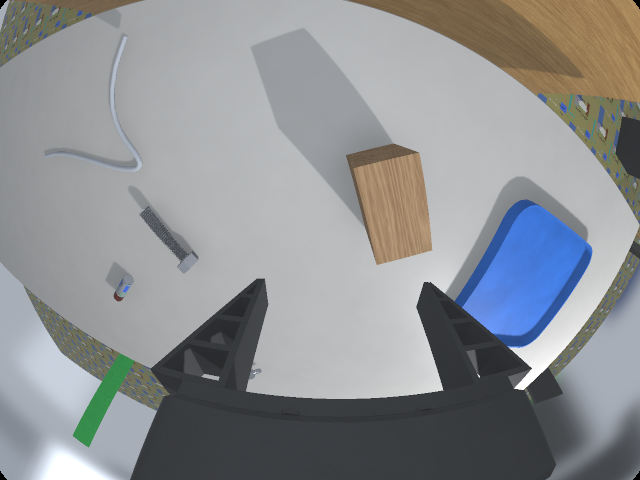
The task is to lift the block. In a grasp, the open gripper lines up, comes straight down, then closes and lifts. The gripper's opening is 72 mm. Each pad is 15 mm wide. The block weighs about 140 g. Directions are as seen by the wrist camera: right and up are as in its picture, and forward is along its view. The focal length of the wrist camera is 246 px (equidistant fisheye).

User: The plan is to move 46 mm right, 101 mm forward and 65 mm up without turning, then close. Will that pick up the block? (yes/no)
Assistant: yes
